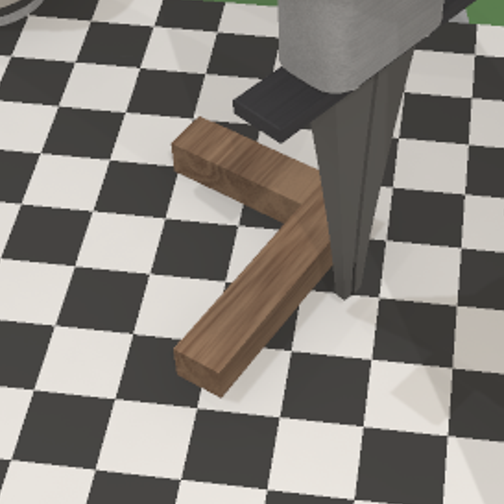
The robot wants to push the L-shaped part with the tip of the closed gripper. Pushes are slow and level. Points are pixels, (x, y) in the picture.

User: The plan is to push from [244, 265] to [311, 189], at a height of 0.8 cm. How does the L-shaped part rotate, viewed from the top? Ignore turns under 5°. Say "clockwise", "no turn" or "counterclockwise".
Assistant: no turn
